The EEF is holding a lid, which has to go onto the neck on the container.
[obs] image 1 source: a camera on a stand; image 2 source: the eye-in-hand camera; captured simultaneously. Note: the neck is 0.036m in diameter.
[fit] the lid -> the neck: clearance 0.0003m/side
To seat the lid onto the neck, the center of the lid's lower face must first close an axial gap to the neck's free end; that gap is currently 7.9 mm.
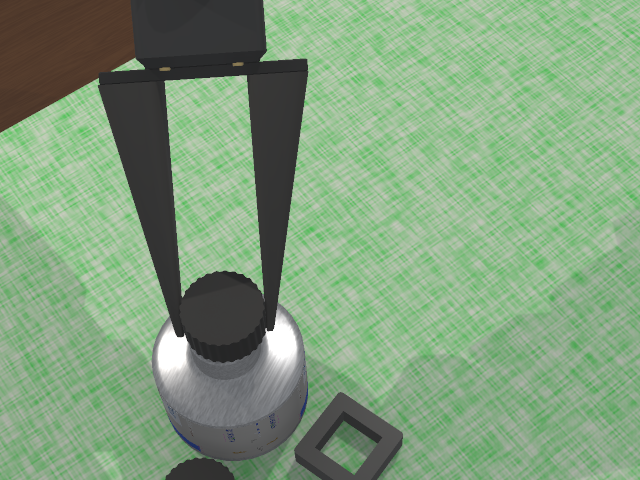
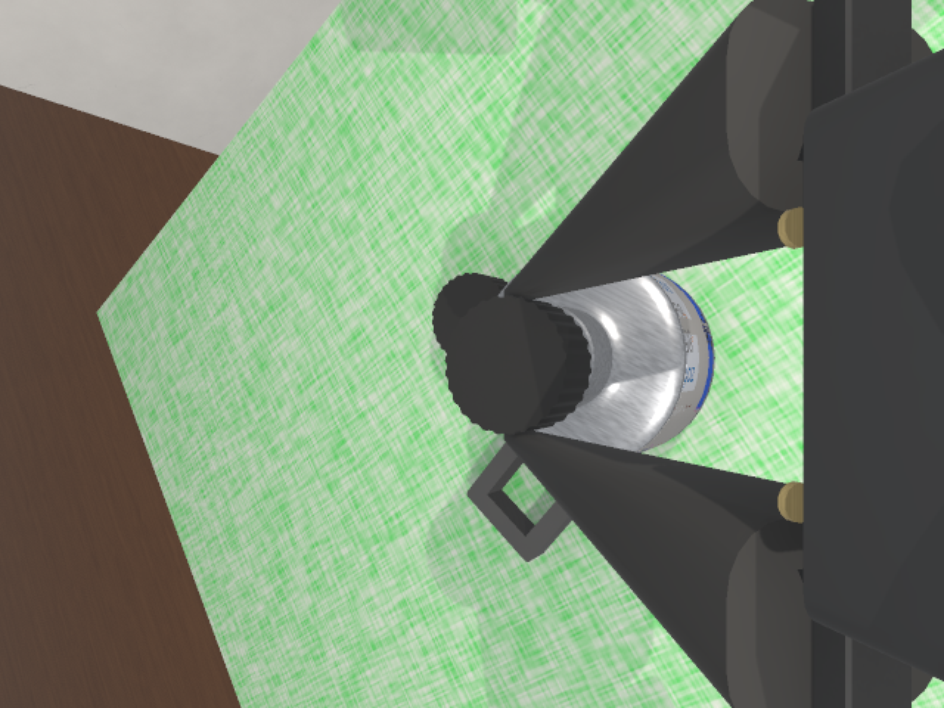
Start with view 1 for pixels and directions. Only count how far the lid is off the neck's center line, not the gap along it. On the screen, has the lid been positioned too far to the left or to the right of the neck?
It has been positioned too far to the right.
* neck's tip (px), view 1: x=222, y=332
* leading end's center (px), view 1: x=225, y=325
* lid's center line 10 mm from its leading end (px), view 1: x=223, y=315
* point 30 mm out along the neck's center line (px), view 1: x=216, y=304
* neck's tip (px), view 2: x=542, y=358
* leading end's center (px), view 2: x=531, y=365
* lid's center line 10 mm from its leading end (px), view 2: x=516, y=365
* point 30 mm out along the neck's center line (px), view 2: x=497, y=357
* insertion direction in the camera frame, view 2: [0.52, 0.00, 0.86]
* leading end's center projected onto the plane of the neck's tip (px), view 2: x=541, y=365
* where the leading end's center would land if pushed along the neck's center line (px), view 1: x=227, y=332
